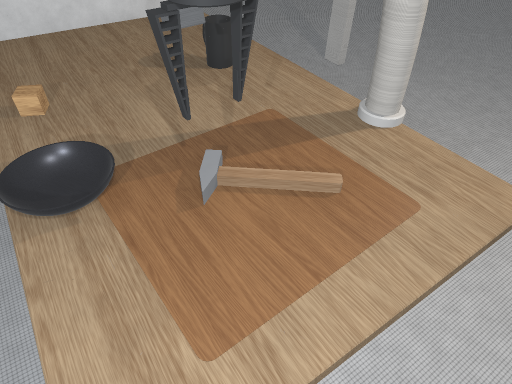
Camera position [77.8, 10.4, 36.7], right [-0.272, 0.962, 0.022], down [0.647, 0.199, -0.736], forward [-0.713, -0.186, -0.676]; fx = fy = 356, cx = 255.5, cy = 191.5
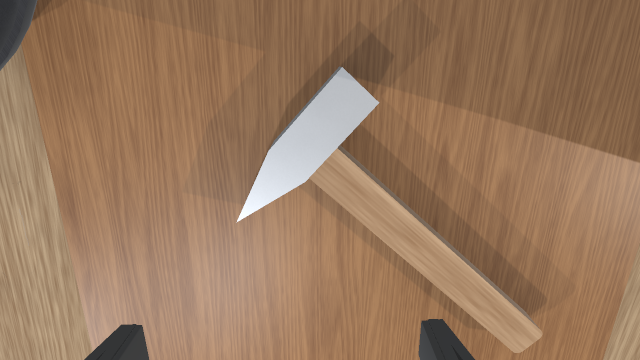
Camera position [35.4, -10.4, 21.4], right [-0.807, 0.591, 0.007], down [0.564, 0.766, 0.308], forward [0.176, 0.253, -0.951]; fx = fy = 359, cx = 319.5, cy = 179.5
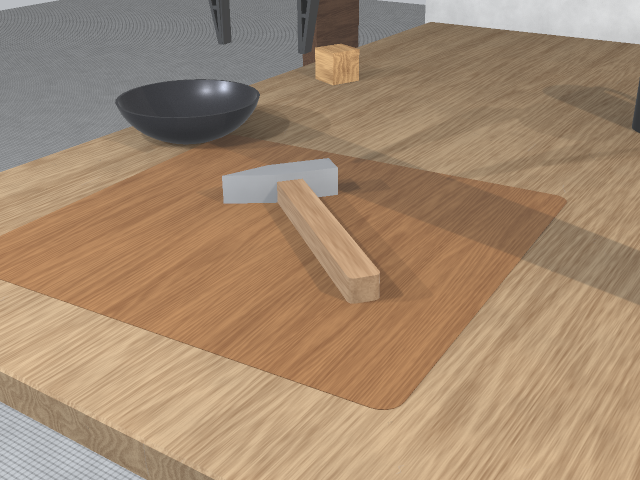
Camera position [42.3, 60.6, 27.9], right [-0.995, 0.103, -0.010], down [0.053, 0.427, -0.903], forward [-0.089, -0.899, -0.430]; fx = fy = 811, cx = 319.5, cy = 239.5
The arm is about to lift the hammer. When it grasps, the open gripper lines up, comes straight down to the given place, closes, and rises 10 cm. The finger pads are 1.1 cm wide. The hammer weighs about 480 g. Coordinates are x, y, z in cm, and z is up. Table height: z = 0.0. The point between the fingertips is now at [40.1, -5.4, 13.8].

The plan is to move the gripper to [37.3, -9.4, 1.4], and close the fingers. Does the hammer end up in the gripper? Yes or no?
No

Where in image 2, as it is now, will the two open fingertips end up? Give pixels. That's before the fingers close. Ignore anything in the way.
[235, 102] and [365, 100]

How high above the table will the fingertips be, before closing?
1.4 cm
